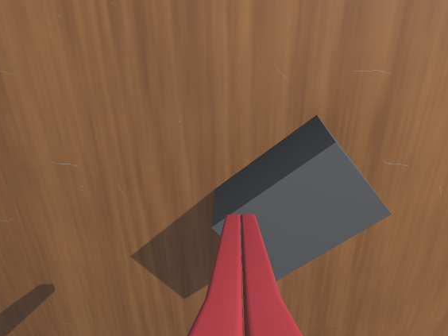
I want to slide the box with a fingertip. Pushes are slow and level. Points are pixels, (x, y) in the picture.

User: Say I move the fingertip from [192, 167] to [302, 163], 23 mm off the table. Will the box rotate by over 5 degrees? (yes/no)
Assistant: yes

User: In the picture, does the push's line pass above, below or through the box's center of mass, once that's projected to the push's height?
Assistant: Above it

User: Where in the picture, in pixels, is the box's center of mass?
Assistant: [293, 200]
